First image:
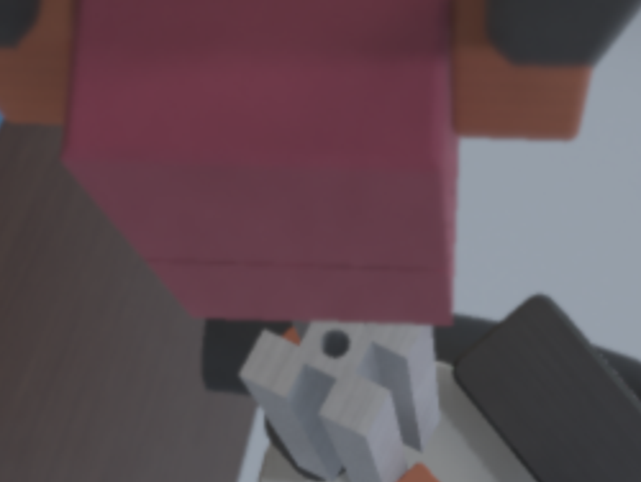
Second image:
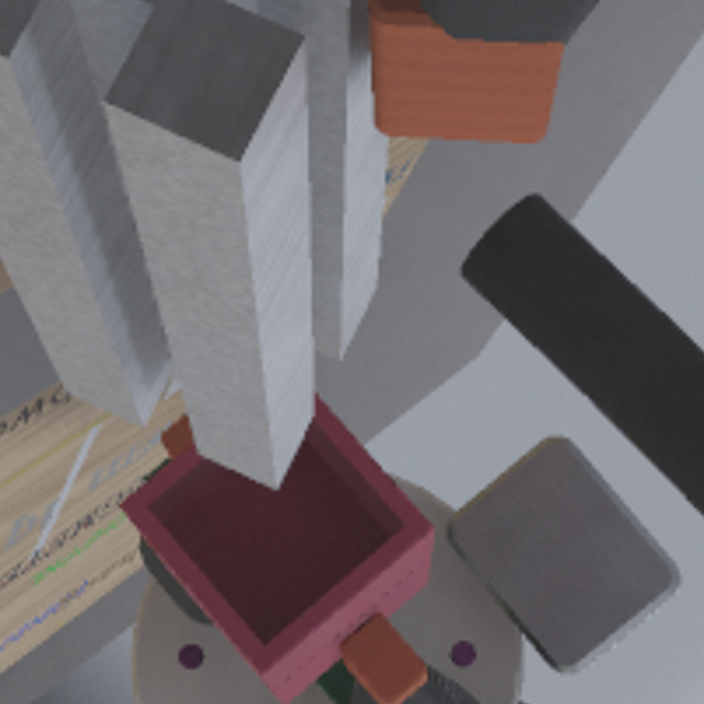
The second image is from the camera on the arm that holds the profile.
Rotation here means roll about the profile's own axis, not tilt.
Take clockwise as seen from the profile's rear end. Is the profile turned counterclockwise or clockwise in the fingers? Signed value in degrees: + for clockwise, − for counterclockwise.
+22

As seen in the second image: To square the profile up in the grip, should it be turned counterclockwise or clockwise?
Counterclockwise
